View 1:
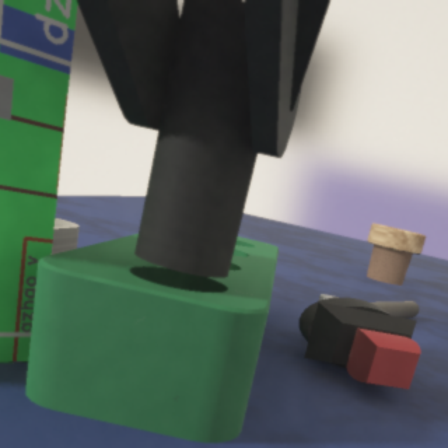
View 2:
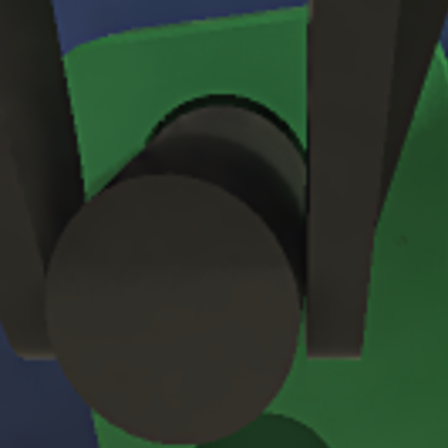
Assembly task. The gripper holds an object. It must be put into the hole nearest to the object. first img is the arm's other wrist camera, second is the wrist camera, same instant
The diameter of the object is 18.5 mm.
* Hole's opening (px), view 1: x=179, y=279
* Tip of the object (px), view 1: x=182, y=264
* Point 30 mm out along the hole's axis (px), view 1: x=208, y=117
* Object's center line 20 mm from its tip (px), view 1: x=205, y=158
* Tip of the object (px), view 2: x=224, y=210
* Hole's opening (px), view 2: x=224, y=203
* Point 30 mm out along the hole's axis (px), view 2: x=207, y=258
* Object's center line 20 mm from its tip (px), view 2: x=204, y=250
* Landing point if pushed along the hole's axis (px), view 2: x=225, y=206
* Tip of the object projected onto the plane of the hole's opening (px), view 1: x=179, y=278
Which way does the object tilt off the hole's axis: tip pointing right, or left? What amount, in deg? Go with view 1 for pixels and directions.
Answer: 2 degrees left
